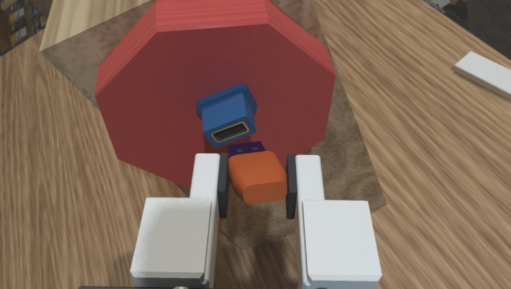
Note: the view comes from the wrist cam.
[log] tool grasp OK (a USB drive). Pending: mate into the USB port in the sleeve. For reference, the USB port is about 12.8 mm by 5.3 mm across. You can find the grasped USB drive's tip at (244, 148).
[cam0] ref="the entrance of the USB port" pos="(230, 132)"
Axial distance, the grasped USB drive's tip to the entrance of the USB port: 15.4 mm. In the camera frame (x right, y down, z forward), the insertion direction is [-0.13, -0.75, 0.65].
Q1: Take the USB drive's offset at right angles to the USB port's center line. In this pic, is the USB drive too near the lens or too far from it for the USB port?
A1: Too near

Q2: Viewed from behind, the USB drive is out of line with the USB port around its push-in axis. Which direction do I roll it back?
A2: Counterclockwise

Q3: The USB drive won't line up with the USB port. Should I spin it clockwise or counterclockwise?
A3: Spin it 25° counterclockwise.

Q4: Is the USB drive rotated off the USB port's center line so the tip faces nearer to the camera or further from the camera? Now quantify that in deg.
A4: 24° further

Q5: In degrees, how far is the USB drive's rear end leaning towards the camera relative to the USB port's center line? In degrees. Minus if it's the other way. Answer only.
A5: 24

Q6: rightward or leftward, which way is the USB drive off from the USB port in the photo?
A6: rightward
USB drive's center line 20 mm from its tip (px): (257, 175)
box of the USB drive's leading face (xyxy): [227, 140, 260, 156]
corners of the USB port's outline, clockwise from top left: (212, 134), (242, 122), (247, 130), (218, 141)
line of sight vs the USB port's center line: 48°
